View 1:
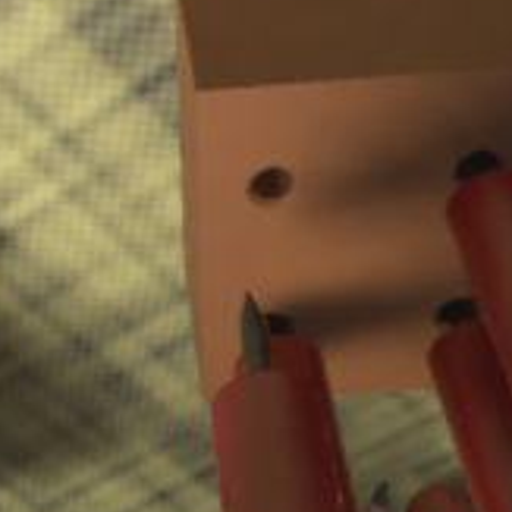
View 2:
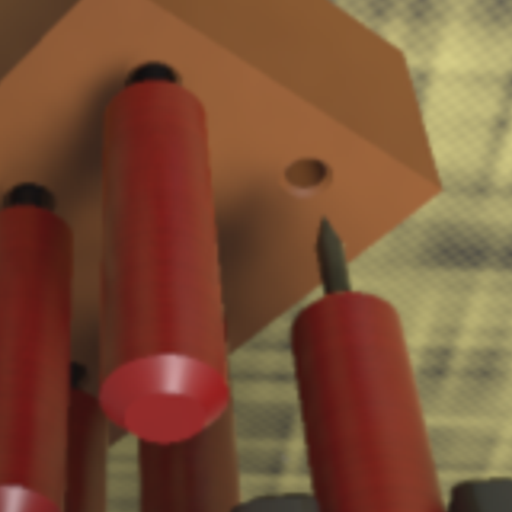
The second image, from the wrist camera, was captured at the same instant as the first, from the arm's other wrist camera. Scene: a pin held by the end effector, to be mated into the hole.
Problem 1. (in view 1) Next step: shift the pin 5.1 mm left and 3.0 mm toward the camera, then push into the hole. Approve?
Not yet. That move goes the wrong way. Move the pin 5.1 mm right and 3.0 mm toward the camera. Then slide it straight in.
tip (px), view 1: (247, 291)
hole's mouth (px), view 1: (273, 187)
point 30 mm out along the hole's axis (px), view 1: (324, 399)
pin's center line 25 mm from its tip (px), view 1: (279, 494)
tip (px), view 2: (323, 216)
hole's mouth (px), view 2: (306, 177)
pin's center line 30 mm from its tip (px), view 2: (371, 464)
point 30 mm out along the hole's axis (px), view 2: (343, 397)
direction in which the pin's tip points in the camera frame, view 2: [-0.03, -0.57, 0.82]
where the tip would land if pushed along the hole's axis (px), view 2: (309, 139)
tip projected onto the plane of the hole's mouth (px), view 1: (232, 216)
